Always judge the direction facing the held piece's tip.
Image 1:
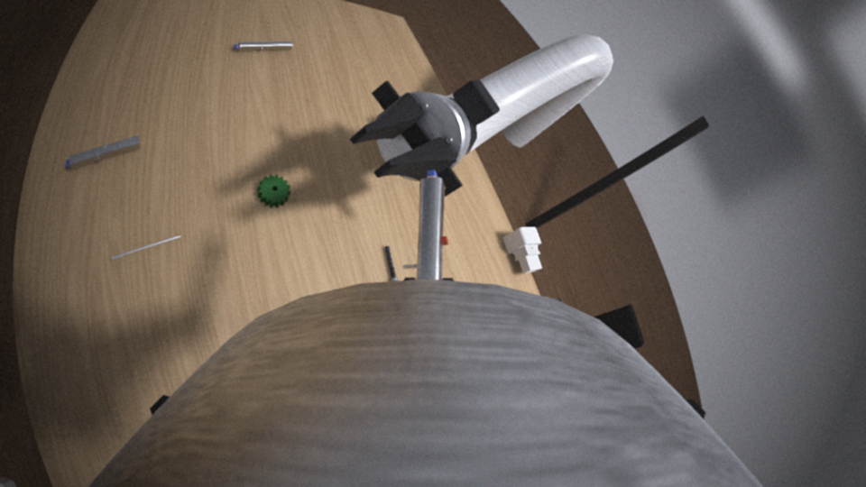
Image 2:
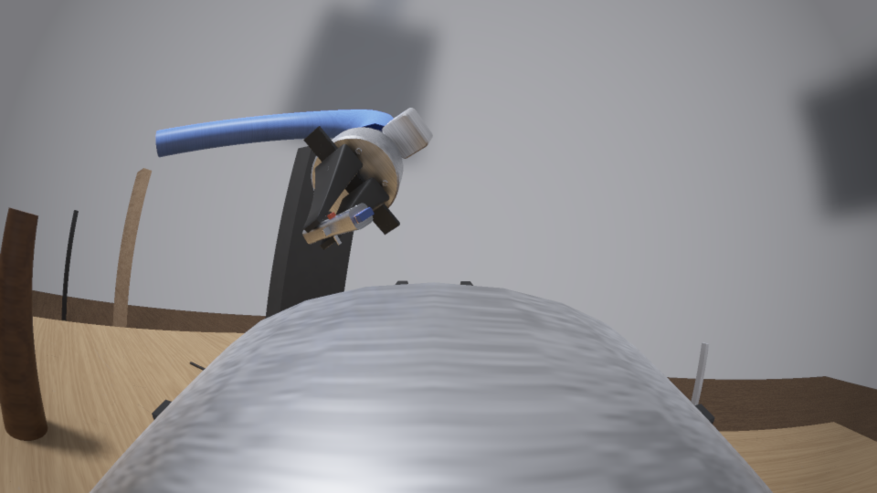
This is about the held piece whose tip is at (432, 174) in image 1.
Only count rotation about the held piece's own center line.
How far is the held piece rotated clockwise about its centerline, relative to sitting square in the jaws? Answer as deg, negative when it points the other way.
14

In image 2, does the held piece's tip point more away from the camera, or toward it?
toward

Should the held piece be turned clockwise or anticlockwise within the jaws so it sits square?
anticlockwise
